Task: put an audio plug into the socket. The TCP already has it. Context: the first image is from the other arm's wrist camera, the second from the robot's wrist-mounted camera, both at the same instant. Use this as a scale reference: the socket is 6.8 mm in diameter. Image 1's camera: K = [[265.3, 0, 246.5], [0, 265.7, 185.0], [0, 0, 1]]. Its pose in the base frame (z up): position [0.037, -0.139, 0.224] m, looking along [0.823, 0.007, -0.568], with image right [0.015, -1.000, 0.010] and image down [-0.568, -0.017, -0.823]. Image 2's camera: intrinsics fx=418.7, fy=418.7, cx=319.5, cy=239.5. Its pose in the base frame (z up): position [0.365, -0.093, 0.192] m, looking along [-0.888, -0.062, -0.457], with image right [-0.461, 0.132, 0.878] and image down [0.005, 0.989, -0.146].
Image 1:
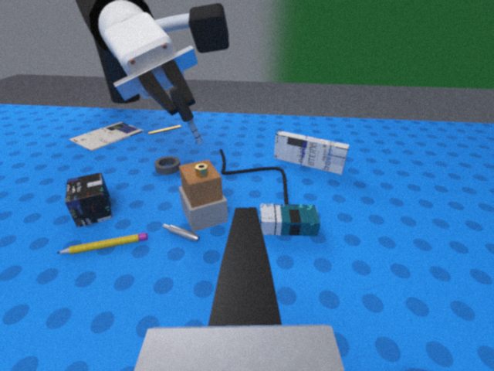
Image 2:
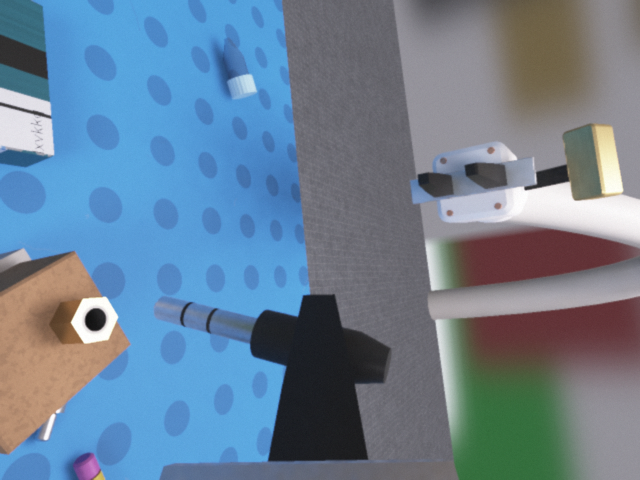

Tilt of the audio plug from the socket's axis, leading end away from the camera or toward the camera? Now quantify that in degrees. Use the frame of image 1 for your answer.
Away, 5°

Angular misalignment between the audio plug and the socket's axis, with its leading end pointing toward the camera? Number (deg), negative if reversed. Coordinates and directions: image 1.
-5

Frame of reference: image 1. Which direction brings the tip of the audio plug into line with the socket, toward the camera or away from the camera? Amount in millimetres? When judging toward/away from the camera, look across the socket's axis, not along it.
Toward, 0.2 mm

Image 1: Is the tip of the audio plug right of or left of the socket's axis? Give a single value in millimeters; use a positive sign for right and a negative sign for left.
1.9

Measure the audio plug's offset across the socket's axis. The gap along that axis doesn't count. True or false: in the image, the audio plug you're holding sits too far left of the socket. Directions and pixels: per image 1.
False

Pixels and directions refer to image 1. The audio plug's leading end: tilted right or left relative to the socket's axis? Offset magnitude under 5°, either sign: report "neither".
Right

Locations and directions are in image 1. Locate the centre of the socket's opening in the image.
[201, 166]

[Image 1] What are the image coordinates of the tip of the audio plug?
[201, 143]

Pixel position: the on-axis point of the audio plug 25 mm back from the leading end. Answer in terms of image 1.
[190, 122]

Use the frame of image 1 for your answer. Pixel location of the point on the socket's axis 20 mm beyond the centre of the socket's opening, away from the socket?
[199, 150]

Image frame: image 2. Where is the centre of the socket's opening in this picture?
[95, 319]

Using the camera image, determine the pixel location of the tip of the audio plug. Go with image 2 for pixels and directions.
[159, 306]

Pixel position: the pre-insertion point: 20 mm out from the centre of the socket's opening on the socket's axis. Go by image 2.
[142, 315]

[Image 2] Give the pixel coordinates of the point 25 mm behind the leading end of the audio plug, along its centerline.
[243, 328]

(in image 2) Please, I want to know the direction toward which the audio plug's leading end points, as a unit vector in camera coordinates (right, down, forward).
[-0.94, -0.16, 0.32]

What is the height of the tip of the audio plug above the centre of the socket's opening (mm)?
27.3 mm

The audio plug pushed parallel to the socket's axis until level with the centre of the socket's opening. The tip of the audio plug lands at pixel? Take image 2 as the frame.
[93, 313]

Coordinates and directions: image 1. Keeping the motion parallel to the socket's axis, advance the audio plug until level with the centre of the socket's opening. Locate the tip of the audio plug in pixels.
[203, 166]
